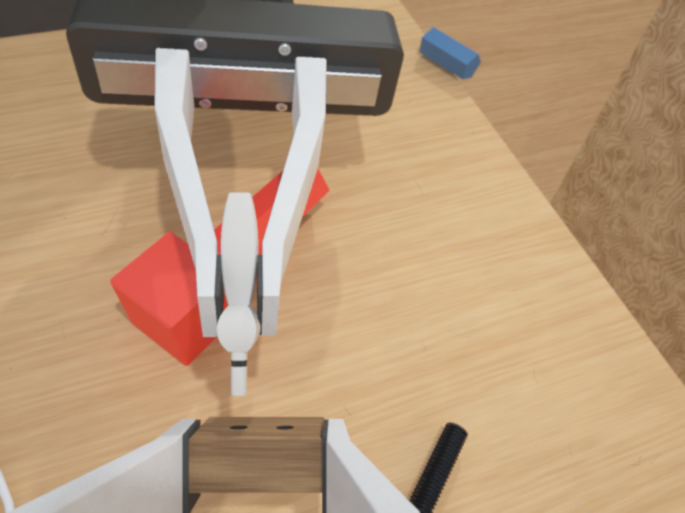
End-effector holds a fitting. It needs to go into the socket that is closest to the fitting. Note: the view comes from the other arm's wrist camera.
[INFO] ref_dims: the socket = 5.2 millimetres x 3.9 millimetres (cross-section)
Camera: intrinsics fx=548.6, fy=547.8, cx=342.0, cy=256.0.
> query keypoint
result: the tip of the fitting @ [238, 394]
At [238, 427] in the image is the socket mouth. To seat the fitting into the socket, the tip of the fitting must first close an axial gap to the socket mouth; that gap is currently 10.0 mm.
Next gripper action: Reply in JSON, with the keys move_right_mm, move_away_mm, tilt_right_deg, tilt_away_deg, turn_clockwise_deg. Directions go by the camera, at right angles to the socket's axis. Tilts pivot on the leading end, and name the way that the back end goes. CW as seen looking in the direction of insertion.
{"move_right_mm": 0.0, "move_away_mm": 0.0, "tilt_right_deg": 0, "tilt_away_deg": 0, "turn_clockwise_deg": 0}

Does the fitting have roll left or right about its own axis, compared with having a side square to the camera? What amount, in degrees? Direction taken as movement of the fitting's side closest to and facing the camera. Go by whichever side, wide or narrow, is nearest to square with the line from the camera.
Can't tell exactly from this view: somewhere between 25° left and 5° right. A closer look or another angle would help.

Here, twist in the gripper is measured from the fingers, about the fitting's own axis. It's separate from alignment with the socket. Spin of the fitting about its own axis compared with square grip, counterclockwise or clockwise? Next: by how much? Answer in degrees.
Hard to tell from this view: probably between 28° clockwise and 2° counterclockwise. A closer look or another angle would help.
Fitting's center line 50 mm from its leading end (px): [239, 230]
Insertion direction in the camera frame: [0.00, 1.00, -0.02]
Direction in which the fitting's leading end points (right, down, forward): [0.00, 1.00, -0.02]
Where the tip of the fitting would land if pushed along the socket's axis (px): [238, 427]
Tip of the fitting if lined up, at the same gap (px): [238, 394]
